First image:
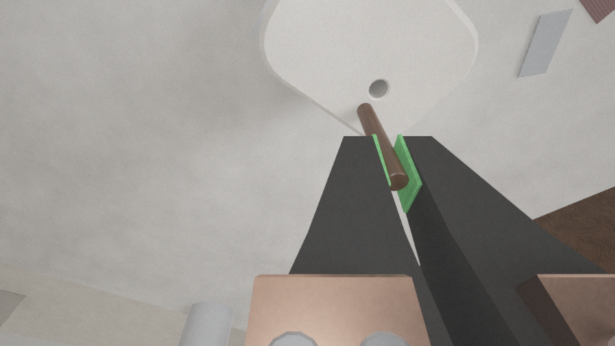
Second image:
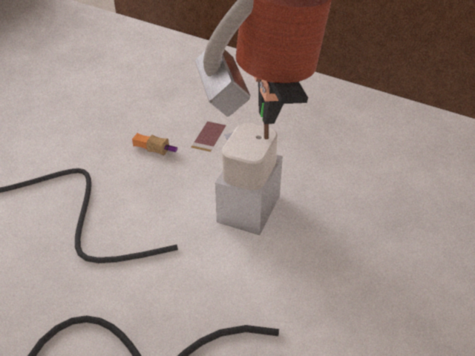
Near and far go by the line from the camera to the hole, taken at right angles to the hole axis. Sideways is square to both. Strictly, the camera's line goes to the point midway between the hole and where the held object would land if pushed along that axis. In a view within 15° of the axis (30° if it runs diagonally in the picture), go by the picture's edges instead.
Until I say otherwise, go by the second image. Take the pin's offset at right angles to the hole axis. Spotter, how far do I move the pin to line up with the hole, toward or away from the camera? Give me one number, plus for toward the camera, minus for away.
-1.4 mm
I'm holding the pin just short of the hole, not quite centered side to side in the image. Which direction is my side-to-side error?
Rightward.
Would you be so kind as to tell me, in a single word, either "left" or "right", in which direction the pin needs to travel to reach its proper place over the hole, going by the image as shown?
left
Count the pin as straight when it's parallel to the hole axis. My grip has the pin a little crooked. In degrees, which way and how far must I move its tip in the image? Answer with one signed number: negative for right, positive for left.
2°
